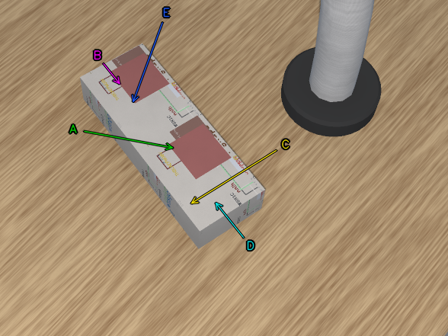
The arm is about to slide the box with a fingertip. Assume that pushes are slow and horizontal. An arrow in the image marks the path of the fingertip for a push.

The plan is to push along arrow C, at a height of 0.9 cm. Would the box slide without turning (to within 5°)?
No
